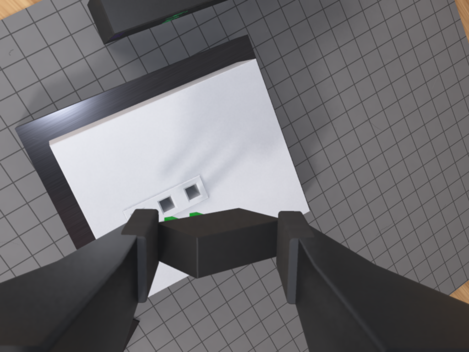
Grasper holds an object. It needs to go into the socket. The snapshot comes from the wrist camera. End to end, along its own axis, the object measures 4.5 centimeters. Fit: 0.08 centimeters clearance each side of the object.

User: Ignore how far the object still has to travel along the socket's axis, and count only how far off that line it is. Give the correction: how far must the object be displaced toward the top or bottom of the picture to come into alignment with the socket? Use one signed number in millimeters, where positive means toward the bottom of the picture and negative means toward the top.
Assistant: -4.3 mm
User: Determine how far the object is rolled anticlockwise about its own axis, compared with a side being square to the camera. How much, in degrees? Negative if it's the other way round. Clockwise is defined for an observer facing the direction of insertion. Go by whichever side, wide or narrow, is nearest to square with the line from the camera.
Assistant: 25
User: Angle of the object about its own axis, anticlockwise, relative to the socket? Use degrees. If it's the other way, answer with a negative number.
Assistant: -22
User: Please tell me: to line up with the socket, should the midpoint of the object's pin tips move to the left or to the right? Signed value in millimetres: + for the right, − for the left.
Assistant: 2.5
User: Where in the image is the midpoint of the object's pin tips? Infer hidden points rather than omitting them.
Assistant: (168, 221)
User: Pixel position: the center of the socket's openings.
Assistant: (167, 204)
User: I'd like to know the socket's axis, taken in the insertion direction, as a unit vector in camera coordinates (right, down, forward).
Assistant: [-0.35, -0.14, 0.93]
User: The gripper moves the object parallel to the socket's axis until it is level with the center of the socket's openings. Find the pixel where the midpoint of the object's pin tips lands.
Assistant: (161, 215)
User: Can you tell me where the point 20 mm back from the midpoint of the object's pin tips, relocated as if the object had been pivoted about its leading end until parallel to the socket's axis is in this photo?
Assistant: (180, 233)
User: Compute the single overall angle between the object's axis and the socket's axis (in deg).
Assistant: 20
